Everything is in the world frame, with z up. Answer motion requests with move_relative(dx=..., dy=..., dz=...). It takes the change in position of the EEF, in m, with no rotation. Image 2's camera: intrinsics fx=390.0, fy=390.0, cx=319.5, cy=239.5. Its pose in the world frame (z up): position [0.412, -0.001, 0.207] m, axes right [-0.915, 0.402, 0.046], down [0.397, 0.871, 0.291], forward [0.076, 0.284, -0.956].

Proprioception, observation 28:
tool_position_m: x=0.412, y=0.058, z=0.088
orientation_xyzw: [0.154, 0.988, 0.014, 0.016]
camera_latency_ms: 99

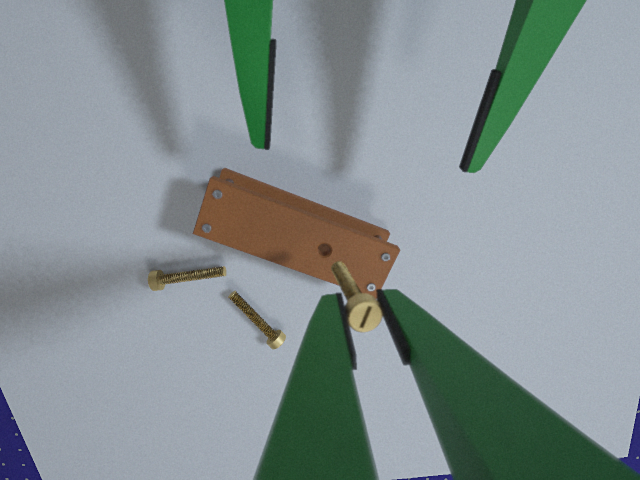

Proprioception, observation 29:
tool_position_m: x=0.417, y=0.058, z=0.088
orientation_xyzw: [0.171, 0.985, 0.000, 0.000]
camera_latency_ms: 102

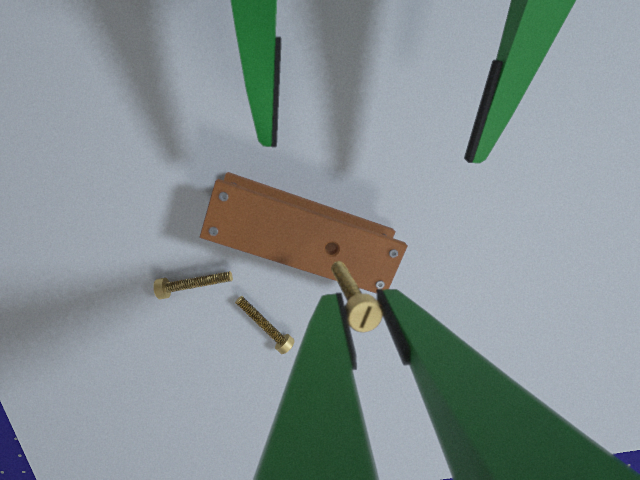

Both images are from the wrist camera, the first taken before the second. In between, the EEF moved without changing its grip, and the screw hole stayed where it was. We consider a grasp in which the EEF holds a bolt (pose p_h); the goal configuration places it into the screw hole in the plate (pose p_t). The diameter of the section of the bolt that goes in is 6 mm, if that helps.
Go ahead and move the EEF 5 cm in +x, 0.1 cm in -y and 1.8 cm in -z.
move_relative(dx=0.050, dy=-0.001, dz=-0.018)
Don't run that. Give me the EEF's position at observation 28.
x=0.412, y=0.058, z=0.088
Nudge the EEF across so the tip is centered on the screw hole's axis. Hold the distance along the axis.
move_relative(dx=0.001, dy=0.000, dz=0.000)
